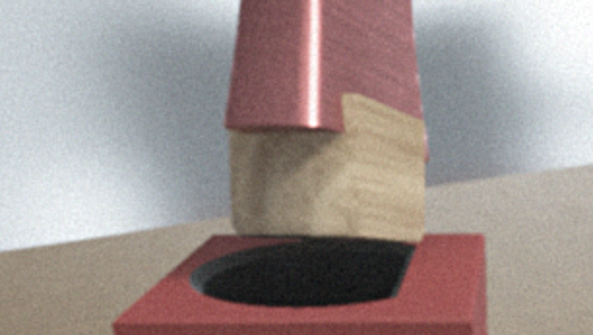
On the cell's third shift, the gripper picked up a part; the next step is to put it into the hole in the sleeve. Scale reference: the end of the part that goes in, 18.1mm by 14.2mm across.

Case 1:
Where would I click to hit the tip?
(339, 238)

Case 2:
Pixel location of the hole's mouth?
(323, 269)

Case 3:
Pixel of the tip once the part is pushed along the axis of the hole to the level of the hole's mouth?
(341, 265)

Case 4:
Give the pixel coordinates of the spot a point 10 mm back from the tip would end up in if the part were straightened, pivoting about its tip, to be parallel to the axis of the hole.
(329, 119)

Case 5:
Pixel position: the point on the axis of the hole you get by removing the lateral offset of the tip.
(320, 241)

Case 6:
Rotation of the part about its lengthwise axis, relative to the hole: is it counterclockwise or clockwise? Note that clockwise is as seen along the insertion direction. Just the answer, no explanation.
Clockwise

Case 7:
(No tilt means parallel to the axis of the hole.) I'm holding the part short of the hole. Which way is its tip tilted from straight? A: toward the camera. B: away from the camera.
A

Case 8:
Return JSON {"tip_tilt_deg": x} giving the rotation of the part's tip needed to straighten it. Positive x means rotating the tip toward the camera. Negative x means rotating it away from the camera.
{"tip_tilt_deg": -15}
